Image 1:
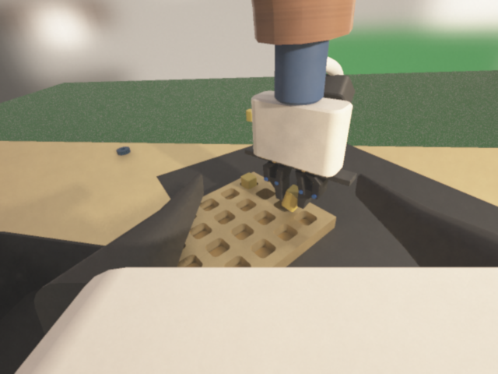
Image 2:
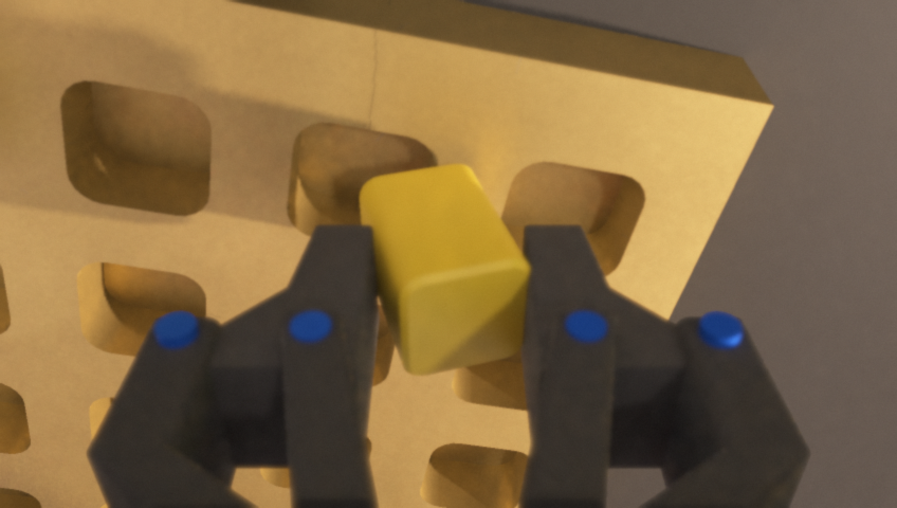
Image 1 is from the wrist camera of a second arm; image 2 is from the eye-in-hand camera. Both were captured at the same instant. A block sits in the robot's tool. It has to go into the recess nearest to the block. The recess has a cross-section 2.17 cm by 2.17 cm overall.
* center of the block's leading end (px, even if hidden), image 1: (290,205)
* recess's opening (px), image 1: (284,205)
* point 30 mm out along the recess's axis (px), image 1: (284,185)
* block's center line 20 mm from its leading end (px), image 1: (294,193)
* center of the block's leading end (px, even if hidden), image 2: (417,216)
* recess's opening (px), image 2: (359,189)
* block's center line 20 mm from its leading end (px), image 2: (456,299)
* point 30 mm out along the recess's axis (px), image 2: (339,320)
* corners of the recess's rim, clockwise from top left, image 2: (295,116), (441,142), (415,254), (284,233)
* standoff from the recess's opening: 4.9 mm
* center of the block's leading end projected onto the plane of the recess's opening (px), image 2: (418,197)
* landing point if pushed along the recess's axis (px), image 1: (289,208)
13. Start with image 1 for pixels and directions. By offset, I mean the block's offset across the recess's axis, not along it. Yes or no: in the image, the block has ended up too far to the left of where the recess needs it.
No
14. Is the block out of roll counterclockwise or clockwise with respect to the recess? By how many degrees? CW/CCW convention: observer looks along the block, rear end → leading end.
counterclockwise, 11 degrees
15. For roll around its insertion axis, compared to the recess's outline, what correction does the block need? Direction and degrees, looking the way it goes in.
Clockwise 11°
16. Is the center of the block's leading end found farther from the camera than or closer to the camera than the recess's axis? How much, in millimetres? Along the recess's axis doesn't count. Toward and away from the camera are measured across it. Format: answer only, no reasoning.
closer, 5.9 mm
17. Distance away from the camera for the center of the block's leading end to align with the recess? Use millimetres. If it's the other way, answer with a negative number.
5.9
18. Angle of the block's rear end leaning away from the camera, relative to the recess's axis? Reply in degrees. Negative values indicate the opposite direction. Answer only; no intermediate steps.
-9
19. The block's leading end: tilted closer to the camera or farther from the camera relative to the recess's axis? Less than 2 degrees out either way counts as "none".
farther
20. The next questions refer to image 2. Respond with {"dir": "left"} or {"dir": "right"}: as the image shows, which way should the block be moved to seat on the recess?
{"dir": "left"}
